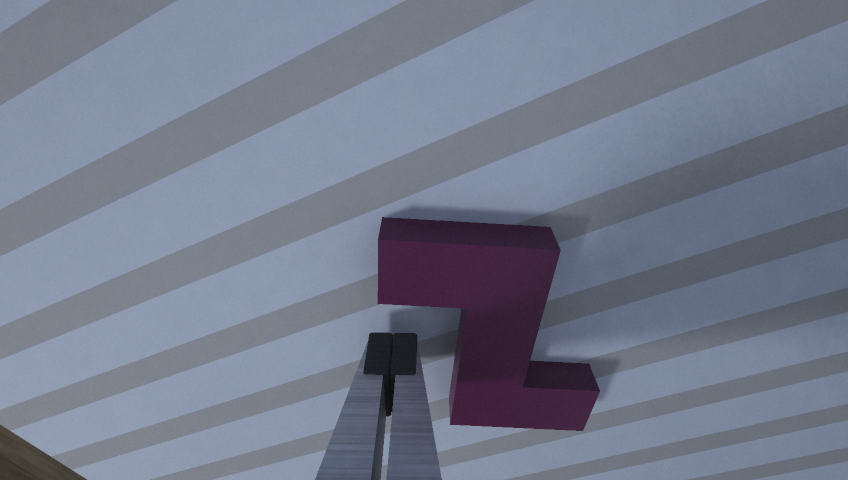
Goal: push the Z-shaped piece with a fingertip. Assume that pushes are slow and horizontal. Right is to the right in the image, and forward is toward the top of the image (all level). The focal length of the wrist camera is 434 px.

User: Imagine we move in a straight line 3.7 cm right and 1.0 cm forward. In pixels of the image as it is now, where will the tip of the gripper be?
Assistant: (513, 332)

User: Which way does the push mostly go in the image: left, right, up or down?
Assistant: right

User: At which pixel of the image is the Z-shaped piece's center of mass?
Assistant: (494, 336)

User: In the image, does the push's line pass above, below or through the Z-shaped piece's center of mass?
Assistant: Through it

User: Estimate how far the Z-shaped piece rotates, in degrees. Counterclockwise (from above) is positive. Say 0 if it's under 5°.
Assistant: 0
